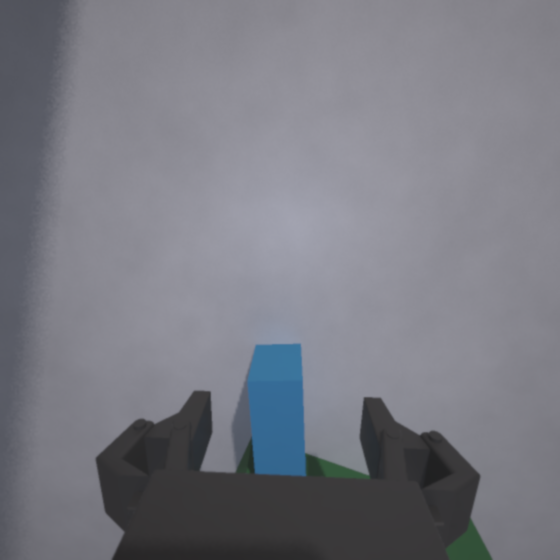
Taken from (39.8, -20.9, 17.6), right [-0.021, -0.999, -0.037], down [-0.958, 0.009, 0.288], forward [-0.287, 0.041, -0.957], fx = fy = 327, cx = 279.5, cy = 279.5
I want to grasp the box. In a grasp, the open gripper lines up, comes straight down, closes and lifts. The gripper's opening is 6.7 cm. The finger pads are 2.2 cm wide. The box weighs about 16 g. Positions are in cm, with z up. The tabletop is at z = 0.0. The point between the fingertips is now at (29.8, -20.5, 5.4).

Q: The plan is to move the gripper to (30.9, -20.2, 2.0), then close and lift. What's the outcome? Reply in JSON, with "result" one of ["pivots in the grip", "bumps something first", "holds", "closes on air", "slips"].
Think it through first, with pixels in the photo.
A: Open fingertips: (219, 353) and (344, 358)
Their height above the table: 2.0 cm
Way in: clear.
The fingers overlap it by 1.8 cm from their tips.
Width at the pads: 2.7 cm
Once gripped, the pads press on it head-on.
Weight: about 16 g
Center of mass: (279, 409), 3.0 cm horizontally from the middle of where it's gripped
The pads can hold that.
Answer: {"result": "holds"}

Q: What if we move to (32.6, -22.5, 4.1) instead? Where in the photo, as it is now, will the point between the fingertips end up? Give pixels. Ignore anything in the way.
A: (328, 346)

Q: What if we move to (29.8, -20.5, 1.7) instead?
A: (287, 369)

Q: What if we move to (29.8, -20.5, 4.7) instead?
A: (286, 405)

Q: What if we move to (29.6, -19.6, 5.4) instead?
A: (266, 418)
